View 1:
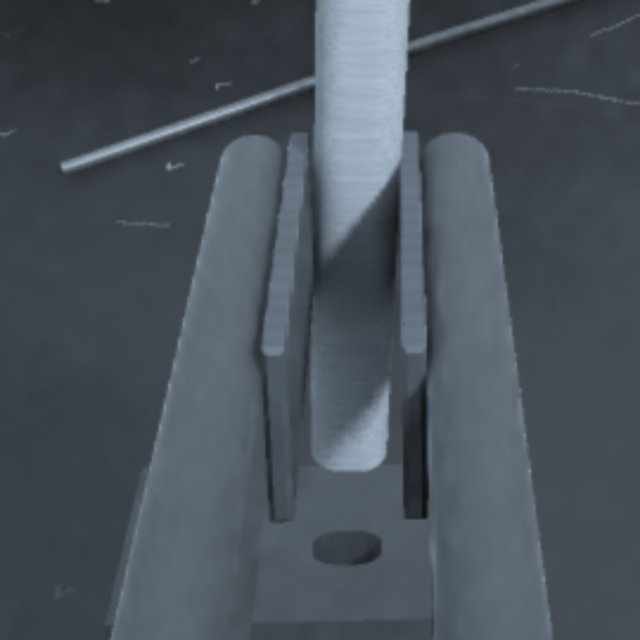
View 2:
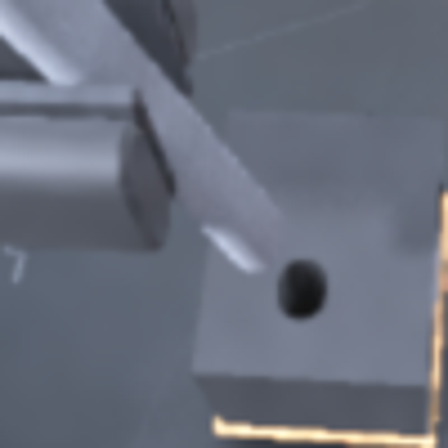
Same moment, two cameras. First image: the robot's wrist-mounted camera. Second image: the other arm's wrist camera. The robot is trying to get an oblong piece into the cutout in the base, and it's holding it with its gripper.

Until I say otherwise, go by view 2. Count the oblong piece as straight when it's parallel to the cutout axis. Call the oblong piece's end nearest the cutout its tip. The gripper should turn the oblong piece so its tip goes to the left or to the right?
So the tip goes to the left.

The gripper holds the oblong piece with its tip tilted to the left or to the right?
The tip is tilted to the right.
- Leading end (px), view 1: [348, 450]
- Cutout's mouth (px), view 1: [347, 547]
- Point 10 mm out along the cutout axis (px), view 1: [344, 472]
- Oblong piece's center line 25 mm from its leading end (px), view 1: [354, 271]
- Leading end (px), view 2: [259, 237]
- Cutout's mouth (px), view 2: [302, 289]
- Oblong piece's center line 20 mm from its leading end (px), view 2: [180, 152]
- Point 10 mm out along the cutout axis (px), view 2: [292, 253]
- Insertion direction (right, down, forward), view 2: [0.07, 0.37, 0.93]
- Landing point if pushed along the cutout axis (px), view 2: [277, 292]
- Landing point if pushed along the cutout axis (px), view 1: [352, 564]

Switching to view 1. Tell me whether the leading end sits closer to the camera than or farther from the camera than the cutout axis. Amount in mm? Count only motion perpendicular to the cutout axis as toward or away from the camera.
3 mm closer

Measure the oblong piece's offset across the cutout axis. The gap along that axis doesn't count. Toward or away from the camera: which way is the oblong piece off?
Toward the camera
